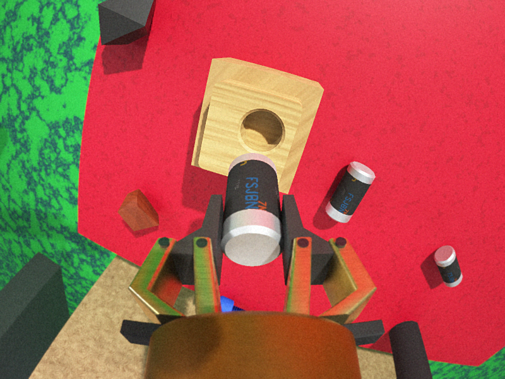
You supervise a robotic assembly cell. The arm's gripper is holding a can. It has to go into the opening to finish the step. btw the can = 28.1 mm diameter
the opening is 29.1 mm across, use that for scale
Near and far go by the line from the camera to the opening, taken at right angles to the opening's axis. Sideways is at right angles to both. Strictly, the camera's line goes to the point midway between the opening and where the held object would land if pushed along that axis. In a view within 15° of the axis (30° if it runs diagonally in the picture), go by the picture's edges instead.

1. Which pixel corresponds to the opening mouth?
(260, 132)

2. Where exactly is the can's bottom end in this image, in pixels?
(252, 171)

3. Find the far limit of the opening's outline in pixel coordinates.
(253, 151)

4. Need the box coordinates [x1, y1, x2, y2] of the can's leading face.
[232, 154, 272, 186]

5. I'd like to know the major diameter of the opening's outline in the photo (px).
43

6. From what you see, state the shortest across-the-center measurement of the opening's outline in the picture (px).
41

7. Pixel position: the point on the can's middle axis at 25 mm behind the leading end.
(252, 199)

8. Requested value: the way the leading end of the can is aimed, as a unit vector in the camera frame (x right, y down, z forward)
[0.00, -0.64, 0.76]

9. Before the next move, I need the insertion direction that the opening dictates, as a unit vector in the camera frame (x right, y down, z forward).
[0.15, -0.45, 0.88]

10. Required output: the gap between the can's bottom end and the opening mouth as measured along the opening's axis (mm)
33

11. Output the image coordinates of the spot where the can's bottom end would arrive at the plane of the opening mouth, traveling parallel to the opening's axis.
(259, 152)

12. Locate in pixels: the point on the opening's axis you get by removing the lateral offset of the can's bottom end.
(253, 147)

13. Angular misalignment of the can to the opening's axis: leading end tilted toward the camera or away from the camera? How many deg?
9.1 deg toward

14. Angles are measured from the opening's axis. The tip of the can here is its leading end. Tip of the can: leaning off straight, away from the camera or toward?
Toward

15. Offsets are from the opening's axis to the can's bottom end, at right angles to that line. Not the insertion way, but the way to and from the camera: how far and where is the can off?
14 mm too far from the camera

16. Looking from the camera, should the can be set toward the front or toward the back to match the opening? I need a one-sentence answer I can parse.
It should be set toward the front.

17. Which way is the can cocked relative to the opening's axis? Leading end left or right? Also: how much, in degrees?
12.5 deg left

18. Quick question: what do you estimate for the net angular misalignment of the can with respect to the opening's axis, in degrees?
15.4
